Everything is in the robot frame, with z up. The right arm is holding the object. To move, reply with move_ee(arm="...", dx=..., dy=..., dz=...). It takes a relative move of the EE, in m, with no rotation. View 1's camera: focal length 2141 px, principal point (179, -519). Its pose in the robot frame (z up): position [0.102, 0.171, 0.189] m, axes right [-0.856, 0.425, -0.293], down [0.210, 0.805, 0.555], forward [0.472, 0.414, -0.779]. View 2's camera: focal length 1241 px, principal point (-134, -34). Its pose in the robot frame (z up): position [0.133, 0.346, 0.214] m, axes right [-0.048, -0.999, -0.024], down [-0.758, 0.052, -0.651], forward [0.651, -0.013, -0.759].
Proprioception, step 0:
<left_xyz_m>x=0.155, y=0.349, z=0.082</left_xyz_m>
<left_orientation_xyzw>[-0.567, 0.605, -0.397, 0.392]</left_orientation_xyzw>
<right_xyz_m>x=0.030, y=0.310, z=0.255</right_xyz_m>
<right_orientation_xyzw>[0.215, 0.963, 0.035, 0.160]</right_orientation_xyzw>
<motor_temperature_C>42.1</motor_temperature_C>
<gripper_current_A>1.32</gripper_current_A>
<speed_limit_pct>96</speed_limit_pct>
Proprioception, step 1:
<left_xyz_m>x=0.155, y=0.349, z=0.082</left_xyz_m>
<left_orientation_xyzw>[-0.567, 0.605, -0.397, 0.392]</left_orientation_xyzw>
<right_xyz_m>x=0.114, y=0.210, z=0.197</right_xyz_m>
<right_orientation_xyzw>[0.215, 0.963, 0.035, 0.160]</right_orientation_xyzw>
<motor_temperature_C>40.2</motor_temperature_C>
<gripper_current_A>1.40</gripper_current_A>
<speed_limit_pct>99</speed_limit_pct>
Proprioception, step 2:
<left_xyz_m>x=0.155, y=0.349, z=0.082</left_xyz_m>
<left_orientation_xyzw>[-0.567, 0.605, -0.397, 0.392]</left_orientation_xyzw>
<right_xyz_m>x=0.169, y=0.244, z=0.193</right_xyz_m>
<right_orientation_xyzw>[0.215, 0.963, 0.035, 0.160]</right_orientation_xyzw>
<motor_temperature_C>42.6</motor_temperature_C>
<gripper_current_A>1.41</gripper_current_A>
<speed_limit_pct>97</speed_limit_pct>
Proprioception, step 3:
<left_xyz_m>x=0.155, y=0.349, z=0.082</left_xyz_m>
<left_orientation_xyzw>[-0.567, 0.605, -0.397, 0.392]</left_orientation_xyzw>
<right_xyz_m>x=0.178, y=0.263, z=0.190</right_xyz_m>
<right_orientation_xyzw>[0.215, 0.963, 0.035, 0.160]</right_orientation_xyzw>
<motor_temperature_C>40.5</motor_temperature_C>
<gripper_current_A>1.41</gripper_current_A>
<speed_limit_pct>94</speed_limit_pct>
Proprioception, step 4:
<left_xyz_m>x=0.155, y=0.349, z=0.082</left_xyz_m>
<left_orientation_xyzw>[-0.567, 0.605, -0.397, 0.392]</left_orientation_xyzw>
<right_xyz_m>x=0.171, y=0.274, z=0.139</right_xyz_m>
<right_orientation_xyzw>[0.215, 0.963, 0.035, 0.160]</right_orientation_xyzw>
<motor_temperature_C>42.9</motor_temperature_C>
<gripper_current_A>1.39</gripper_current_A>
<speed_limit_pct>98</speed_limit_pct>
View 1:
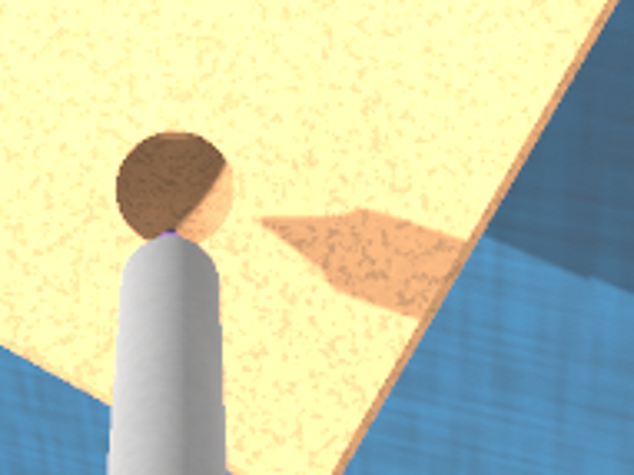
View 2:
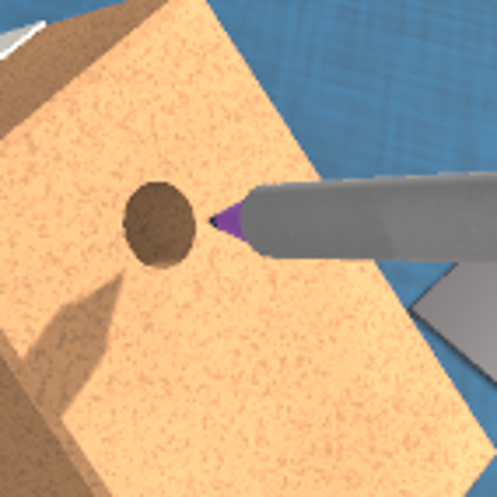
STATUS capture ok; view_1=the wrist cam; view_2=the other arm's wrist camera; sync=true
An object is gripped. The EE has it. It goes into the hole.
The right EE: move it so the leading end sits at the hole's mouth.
move_ee(arm="right", dx=0.004, dy=0.004, dz=-0.008)

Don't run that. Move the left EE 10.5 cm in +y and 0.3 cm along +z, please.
move_ee(arm="left", dx=0.000, dy=0.105, dz=0.003)
